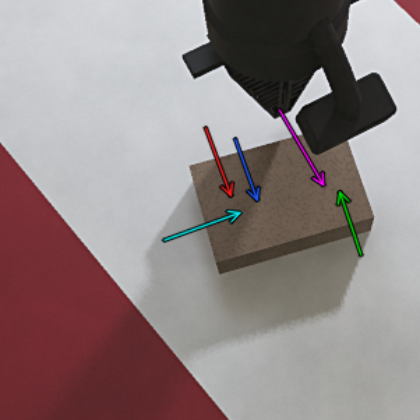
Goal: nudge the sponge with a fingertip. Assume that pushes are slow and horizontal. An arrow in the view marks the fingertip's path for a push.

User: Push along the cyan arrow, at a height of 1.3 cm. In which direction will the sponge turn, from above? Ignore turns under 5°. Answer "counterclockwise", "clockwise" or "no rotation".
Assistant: no rotation
